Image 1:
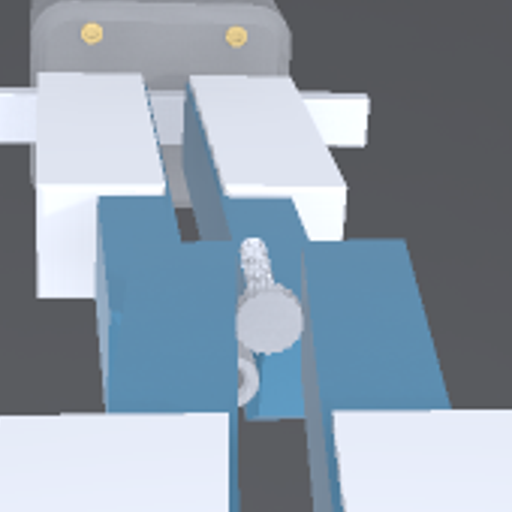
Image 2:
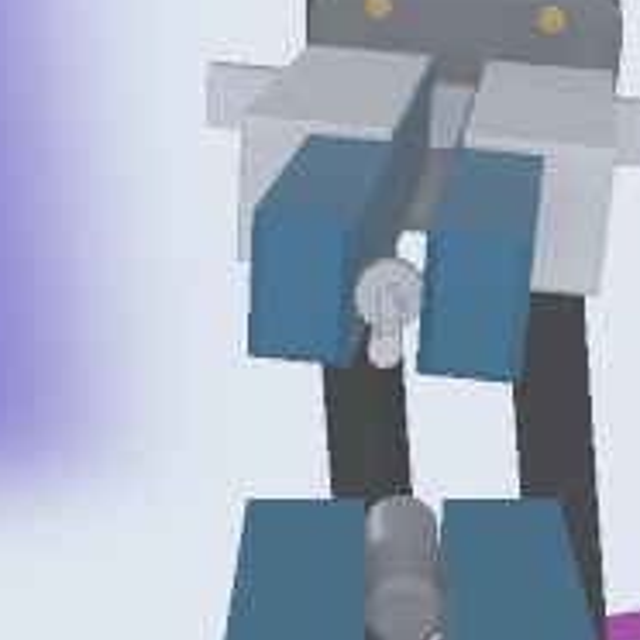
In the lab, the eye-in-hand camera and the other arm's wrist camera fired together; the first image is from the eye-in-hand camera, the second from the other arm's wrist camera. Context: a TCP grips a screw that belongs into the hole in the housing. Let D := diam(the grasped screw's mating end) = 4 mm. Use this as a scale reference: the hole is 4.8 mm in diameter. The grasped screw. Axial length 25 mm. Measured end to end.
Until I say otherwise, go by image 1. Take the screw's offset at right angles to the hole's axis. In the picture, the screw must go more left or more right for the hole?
More left
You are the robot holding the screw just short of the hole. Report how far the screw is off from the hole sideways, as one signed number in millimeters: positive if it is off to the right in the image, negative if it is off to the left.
+9.0 mm
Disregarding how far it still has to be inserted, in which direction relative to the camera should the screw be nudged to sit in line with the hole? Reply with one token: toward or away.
away
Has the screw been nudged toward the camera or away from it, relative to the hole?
Toward it
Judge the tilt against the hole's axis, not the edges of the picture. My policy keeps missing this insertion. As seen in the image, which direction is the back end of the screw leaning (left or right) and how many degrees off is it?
Left, 2 degrees
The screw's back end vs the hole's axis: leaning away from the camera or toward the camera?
Toward
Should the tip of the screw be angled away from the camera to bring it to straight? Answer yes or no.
no
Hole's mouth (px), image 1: (229, 382)
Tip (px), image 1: (252, 248)
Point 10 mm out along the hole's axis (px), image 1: (237, 415)
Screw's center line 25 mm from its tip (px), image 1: (269, 322)
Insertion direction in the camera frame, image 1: [-0.14, -0.38, 0.91]
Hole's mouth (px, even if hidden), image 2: (400, 529)
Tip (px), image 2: (384, 353)
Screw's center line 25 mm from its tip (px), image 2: (391, 290)
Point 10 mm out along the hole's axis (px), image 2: (399, 497)
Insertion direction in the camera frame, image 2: [0.00, 0.38, -0.93]
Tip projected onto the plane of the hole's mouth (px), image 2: (384, 353)
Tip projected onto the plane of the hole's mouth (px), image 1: (252, 248)
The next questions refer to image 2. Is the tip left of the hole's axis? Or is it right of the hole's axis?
Left
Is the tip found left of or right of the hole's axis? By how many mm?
Left, 1.1 mm
